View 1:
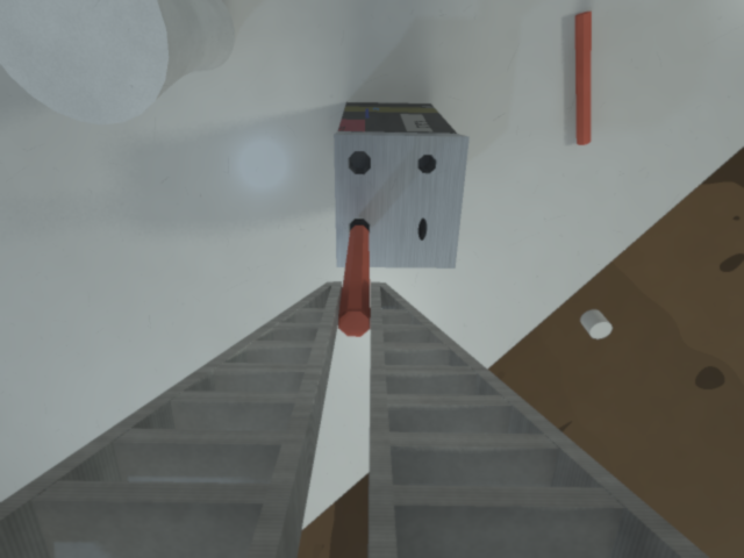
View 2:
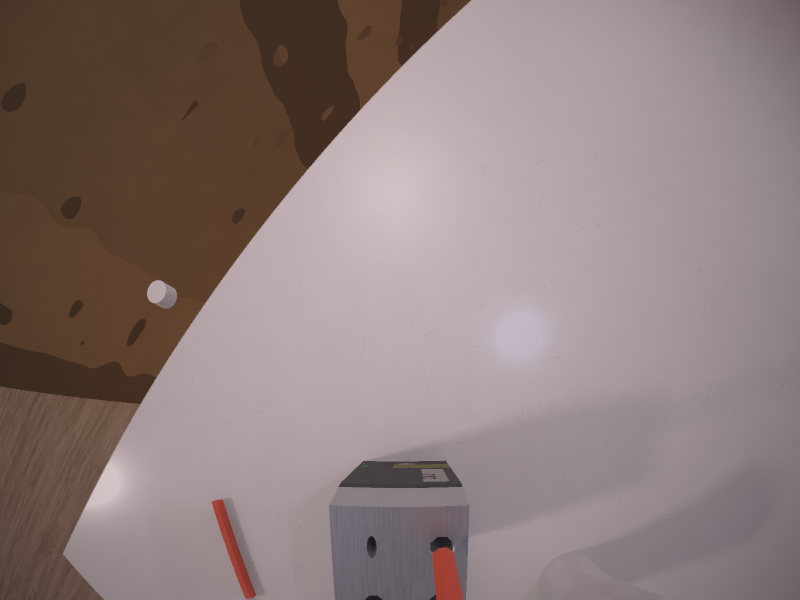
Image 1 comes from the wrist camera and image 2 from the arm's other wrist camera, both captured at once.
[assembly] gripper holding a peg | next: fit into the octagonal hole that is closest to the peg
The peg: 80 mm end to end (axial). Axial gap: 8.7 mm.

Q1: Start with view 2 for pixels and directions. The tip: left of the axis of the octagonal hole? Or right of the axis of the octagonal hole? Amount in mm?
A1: Left, 0.2 mm
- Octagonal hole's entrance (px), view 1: (359, 228)
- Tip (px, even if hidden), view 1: (359, 234)
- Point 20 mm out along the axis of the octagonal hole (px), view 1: (358, 241)
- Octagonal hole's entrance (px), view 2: (442, 547)
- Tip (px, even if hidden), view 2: (443, 555)
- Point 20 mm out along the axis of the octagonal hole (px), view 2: (445, 569)
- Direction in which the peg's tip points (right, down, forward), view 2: [0.02, 0.11, 0.99]
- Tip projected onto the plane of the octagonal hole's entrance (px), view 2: (441, 546)
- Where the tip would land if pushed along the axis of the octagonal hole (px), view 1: (359, 229)
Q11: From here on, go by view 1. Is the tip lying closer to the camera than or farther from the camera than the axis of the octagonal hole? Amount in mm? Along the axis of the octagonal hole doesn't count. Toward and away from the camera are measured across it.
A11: Farther, 0.2 mm
